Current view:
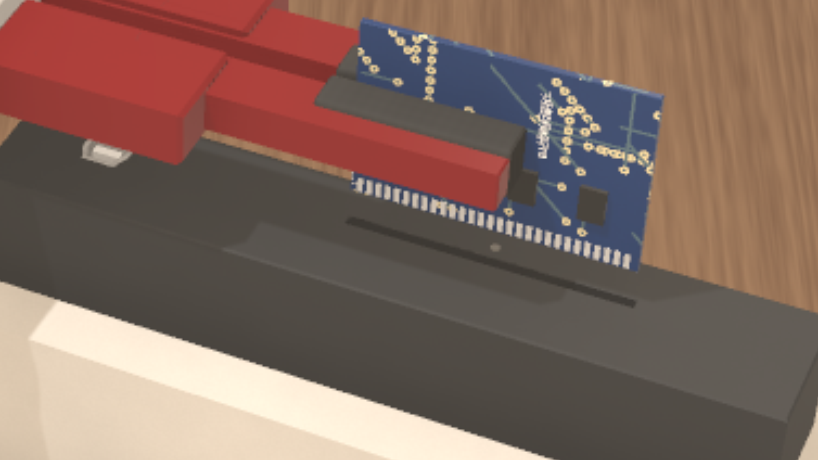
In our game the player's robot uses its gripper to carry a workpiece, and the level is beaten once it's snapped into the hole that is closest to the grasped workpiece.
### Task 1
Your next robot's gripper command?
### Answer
It's lined up and straight, so guide it straight in.
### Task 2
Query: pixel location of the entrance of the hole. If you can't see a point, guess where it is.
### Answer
(488, 260)
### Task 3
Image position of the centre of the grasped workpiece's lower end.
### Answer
(491, 228)
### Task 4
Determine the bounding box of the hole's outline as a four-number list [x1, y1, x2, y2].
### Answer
[346, 216, 636, 307]
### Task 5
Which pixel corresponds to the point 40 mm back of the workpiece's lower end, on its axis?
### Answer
(507, 71)
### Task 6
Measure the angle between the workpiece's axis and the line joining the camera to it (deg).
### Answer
50°
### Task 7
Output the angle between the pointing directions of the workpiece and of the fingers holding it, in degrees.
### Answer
90°
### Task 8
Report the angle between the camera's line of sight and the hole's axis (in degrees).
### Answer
49°
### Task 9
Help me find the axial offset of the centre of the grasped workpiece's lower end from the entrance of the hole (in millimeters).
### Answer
9 mm
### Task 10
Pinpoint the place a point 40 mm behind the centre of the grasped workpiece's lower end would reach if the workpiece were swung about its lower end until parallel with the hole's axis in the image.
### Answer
(507, 71)
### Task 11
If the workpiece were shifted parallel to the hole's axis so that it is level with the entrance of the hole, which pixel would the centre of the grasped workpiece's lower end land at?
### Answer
(488, 260)
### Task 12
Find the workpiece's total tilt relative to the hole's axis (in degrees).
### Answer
0°
